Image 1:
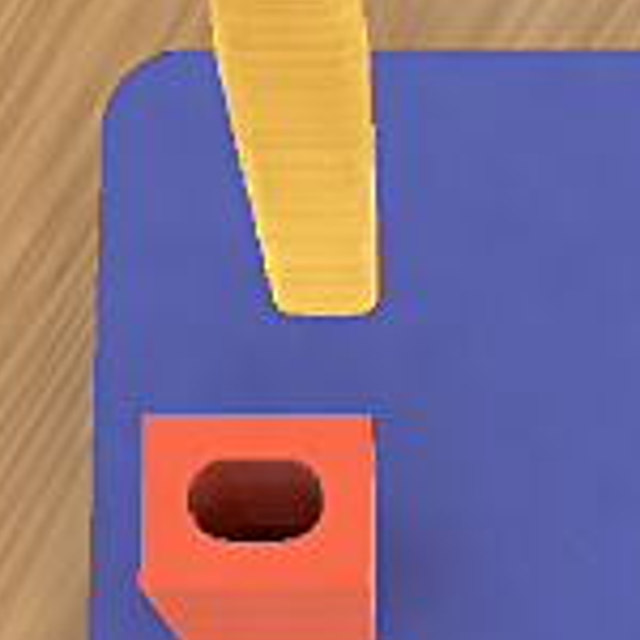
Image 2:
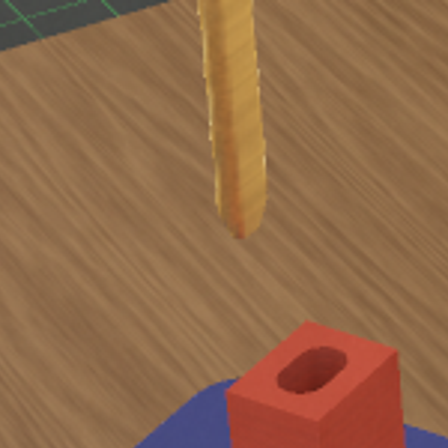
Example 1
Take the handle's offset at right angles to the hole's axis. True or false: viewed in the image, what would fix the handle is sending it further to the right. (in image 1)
False
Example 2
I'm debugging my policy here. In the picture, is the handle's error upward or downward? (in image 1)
Upward
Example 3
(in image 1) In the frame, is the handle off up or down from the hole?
up
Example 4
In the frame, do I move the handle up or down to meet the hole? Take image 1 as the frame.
down
